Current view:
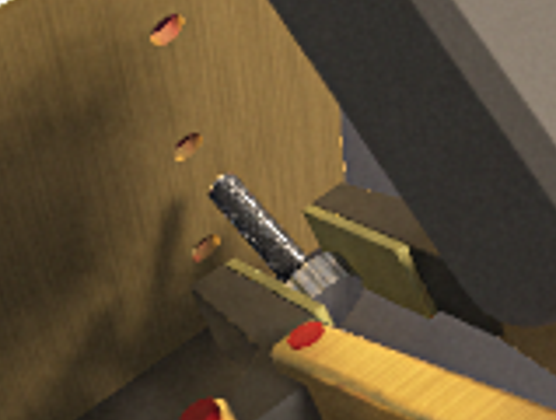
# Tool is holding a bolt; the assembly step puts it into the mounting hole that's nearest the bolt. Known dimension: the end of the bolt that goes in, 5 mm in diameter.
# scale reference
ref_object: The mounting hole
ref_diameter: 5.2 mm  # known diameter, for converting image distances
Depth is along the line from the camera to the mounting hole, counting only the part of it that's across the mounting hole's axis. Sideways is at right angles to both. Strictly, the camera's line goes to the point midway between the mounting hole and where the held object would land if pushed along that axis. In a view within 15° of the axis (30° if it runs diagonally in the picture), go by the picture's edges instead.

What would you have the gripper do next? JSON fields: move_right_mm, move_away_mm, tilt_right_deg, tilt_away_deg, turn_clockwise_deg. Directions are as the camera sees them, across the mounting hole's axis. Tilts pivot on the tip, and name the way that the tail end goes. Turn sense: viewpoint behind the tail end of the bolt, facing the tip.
{"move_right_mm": 0.0, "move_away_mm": 0.1, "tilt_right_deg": 0, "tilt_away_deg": 0, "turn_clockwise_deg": 0}
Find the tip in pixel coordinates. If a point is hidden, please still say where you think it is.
(221, 185)
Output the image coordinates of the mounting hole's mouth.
(187, 146)
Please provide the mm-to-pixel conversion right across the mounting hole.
6.9
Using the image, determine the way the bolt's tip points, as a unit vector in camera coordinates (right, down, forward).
[-0.60, -0.52, 0.61]
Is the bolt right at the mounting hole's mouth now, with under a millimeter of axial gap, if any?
No
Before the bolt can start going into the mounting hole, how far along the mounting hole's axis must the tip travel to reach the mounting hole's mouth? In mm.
9 mm
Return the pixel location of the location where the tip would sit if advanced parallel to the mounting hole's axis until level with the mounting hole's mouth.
(187, 146)
